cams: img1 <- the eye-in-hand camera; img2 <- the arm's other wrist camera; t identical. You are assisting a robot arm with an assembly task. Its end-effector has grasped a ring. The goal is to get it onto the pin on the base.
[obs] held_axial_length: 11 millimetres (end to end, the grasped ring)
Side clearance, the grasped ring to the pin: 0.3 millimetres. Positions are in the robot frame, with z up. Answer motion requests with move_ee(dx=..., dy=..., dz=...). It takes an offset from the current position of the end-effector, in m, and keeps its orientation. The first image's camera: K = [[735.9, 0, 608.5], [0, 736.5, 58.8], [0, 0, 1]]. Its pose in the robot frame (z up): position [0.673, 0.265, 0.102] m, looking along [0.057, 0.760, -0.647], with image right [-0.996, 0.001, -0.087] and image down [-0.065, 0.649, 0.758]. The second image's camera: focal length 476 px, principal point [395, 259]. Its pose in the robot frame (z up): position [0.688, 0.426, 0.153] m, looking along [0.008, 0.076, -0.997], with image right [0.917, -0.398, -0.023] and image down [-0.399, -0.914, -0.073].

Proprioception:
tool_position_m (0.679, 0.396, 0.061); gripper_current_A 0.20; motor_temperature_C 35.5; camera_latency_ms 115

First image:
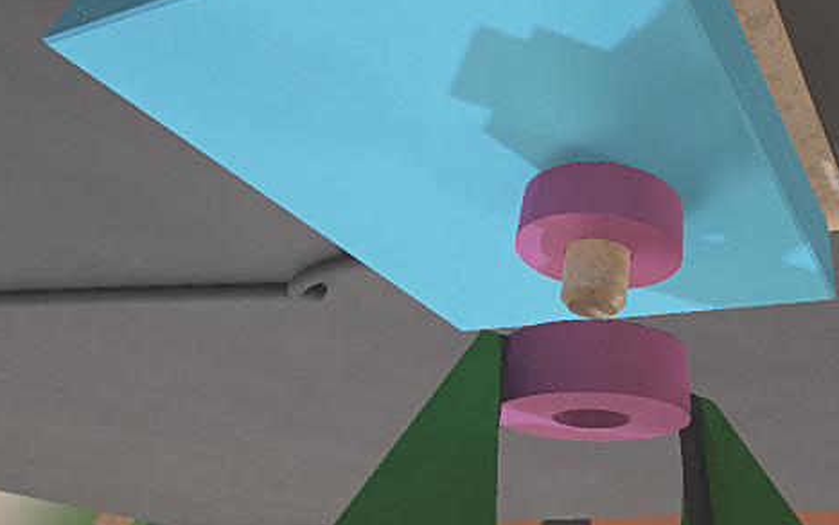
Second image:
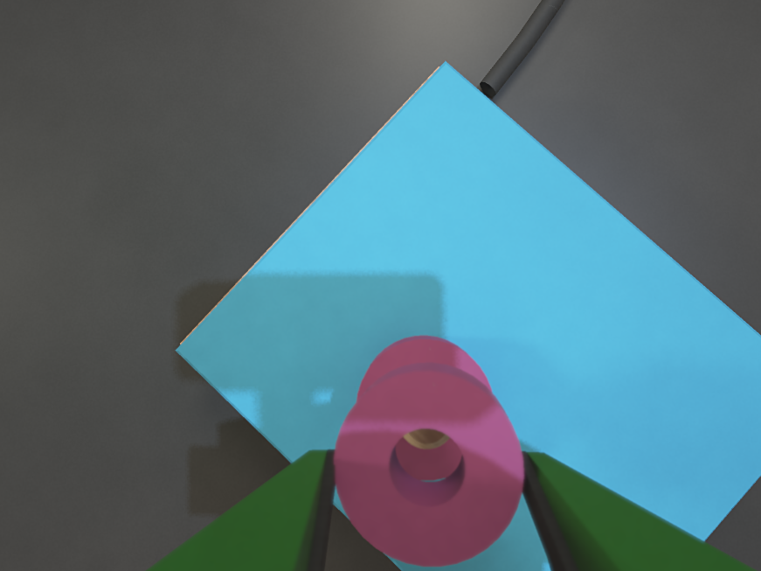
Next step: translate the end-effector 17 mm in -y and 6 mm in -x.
move_ee(dx=-0.006, dy=-0.017, dz=0.000)
